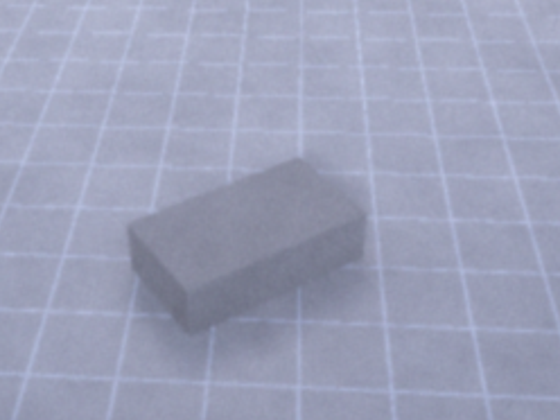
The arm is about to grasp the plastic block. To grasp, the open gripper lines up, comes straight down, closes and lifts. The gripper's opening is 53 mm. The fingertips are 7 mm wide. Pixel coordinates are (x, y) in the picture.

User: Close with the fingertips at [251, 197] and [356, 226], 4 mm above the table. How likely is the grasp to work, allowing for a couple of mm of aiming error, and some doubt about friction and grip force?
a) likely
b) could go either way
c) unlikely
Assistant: c
